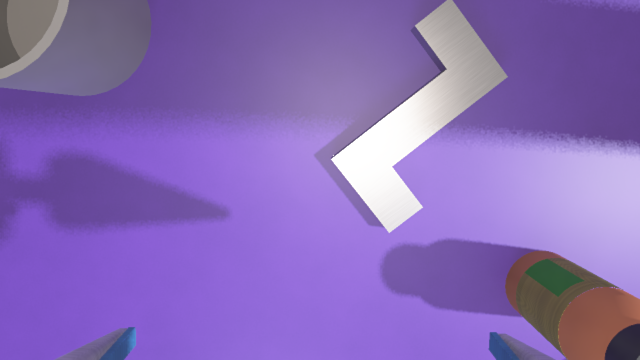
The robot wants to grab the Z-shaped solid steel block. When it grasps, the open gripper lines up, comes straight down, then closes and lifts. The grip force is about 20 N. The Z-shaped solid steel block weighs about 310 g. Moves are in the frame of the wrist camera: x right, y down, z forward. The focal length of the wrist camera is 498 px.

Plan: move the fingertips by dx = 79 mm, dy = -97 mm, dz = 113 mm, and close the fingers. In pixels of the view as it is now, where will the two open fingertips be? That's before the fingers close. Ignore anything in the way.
(371, 77) and (567, 81)

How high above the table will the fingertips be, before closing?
5 mm

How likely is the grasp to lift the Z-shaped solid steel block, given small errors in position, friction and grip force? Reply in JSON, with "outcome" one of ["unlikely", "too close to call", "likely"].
{"outcome": "likely"}

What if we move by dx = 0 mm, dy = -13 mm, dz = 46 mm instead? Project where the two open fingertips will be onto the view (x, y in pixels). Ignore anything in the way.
(181, 262) and (447, 266)

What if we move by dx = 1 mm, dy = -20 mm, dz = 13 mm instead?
(156, 259) and (478, 264)

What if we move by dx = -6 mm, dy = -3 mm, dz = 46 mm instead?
(165, 288) and (431, 292)

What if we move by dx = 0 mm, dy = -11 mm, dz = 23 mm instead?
(161, 281) and (465, 285)
